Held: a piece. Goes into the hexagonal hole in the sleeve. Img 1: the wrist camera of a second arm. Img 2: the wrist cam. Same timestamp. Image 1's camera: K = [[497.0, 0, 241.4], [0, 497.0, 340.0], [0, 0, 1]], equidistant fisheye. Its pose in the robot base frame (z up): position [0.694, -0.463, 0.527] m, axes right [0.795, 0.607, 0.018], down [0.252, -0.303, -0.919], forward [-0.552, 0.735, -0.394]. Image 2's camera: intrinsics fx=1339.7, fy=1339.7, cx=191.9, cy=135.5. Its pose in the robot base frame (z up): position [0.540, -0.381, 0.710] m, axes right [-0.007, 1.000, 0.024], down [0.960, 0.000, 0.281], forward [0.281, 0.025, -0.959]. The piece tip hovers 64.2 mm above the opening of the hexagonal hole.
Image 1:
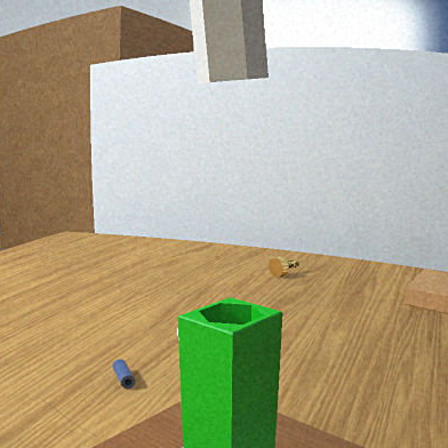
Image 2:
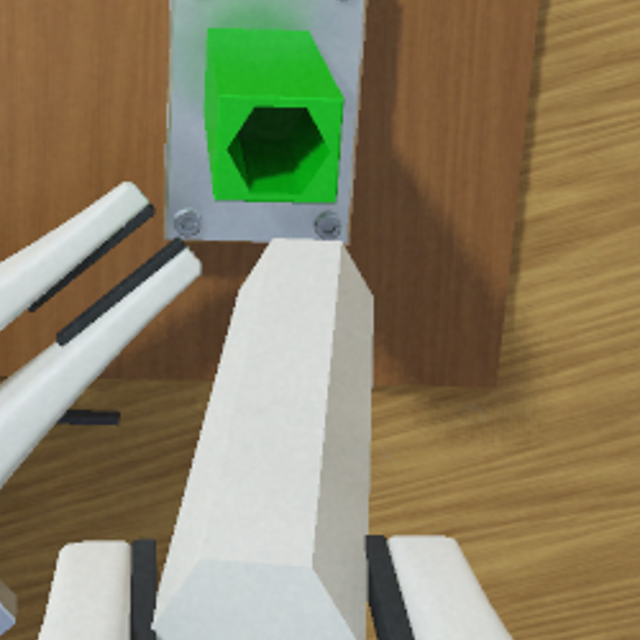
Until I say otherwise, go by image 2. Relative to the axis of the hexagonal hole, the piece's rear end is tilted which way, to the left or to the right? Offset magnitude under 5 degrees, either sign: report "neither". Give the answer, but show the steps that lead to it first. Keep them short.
Leading end at [306, 294]
50 mm back along its center line: [277, 489]
If it were straight, that would be at [358, 491]
The difference has a component of 77.8 px to the left
At about 9.98 px/mm, that's 77.8 / 9.98 = 7.8 mm
Its rear end leans asin(7.8 / 50) = 9° that way, so its leading end points to the right
Answer: Left
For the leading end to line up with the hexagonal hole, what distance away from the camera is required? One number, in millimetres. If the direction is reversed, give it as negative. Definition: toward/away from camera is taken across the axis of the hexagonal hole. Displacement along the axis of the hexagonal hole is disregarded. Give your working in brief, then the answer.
Image 2: leading end at [306, 294], hexagonal hole at [278, 150]
Image 1: leading end at [232, 80], hexagonal hole at [231, 313]
Let g be the gap along the axis, d the offset away from image 2's camera, and s the offset to the right in image 2
s ≈ -1.9 mm
In image 2 it looks 19.8 mm out along the axis: 0.3 g + 0.95 d + 0.01 s = 19.8
In image 1 it looks 59.7 mm out along the axis: 0.94 g - 0.13 d + 0.32 s = 59.7
Solving: g = 64.2 mm, d = 0.6 mm
Answer: -0.6
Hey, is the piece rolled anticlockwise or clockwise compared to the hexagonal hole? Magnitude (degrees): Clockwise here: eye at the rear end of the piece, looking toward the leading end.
Anticlockwise, 2 degrees
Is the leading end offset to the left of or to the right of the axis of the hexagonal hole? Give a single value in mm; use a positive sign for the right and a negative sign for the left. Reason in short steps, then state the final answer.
Leading end at [306, 294], hexagonal hole at [278, 150]
Gap along the axis ≈ 64.2 mm
Pushed straight in, it lands at [268, 155]
Its miss has a component of 10.4 px to the left
Scale that way ≈ 5.51 px/mm
Offset = 10.4 / 5.51 = 1.9 mm
Answer: -1.9
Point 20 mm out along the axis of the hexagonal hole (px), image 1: [231, 244]
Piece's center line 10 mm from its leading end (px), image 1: [229, 42]
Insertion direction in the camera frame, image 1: [-0.02, 0.92, 0.39]
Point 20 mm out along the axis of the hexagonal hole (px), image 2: [288, 185]
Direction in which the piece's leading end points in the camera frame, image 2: [0.14, -0.28, 0.95]
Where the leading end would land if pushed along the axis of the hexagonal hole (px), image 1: [229, 315]
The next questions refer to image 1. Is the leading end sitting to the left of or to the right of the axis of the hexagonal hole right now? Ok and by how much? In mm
Left, 0.4 mm
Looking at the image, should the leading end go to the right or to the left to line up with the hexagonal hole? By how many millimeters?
Right, 0.4 mm
